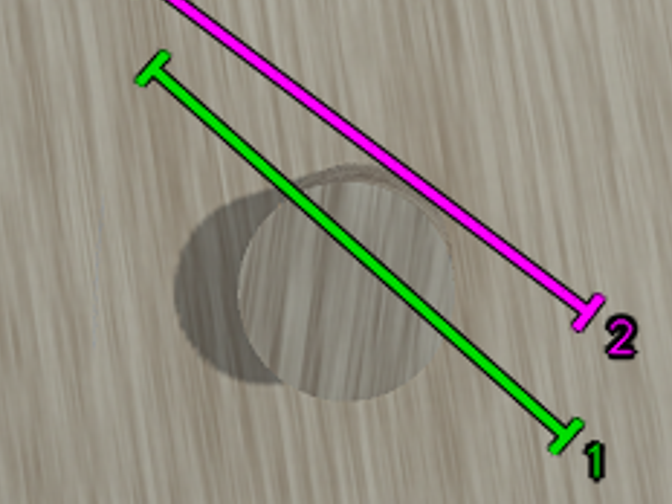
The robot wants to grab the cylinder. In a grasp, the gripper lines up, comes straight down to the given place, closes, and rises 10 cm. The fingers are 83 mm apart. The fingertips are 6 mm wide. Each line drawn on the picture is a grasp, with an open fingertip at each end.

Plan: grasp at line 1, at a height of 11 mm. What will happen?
It's held firmly, and lifts cleanly.
